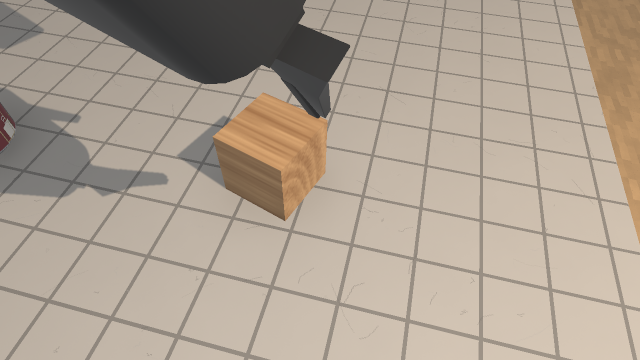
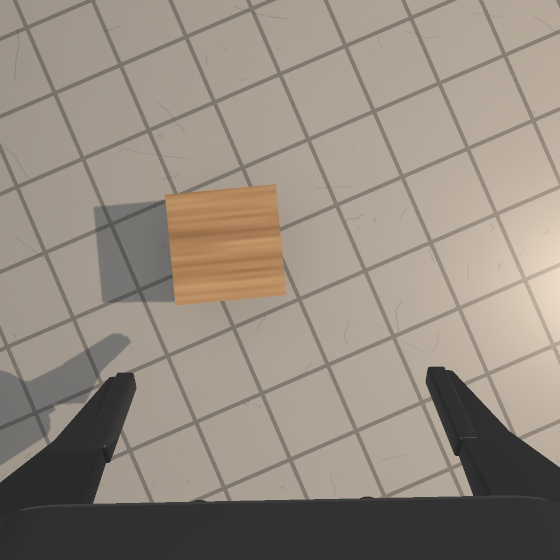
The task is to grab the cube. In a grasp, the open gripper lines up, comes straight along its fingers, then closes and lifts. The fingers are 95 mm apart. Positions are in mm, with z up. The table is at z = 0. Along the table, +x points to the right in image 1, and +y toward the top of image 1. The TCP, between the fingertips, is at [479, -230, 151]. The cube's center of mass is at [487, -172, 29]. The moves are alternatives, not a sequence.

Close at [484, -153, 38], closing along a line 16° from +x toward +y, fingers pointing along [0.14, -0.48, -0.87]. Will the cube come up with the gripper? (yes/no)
no

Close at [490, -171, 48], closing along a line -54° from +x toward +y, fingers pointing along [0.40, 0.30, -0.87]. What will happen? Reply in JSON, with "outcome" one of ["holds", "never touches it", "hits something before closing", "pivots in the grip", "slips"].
{"outcome": "holds"}

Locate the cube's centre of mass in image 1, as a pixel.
[274, 156]
